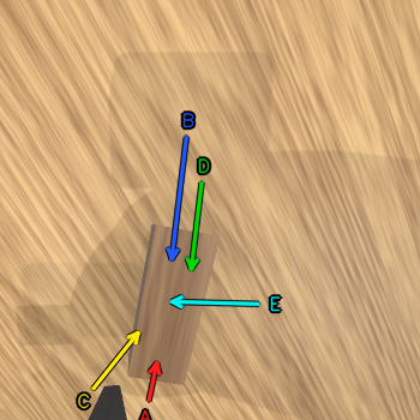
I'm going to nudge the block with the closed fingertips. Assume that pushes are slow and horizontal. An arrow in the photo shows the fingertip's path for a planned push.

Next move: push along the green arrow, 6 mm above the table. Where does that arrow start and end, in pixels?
From [201, 183] to [191, 268]

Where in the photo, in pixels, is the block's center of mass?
[167, 302]

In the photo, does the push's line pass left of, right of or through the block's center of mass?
Right of it

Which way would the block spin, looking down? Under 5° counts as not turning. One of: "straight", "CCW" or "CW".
CW
